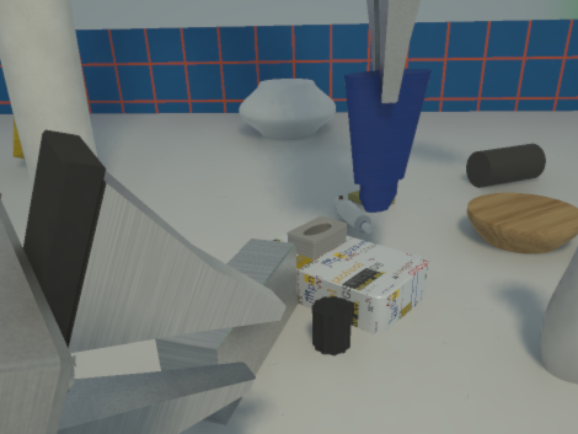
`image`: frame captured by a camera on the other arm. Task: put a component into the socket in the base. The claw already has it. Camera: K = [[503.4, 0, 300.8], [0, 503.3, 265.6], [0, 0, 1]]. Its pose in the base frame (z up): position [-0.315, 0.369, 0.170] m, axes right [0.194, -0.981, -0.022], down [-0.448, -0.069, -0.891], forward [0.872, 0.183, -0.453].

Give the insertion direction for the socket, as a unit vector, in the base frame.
[0.00, 0.00, -1.00]
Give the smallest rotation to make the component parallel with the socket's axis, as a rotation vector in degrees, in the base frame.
[-2, 5, 0]
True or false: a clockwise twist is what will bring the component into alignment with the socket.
False
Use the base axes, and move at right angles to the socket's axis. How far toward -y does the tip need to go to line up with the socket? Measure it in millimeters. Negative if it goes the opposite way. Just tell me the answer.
-31
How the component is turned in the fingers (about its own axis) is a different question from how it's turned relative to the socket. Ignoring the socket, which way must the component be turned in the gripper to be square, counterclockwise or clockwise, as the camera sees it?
It must be turned clockwise in the gripper.
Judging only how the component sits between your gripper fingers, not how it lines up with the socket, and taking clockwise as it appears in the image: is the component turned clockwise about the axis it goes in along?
No
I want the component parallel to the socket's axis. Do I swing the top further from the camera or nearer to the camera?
further
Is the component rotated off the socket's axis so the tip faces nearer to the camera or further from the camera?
further
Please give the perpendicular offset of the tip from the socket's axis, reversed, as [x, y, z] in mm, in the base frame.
[-2.7, 30.8, 0.0]
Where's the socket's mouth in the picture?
(317, 227)
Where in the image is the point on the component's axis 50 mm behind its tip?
(385, 112)
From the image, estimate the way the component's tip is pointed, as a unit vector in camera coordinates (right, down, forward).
[0.00, 0.85, 0.53]
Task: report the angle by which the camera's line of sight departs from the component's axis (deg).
64.6°
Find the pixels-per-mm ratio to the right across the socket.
1.9
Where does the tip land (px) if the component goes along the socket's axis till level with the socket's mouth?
(375, 229)
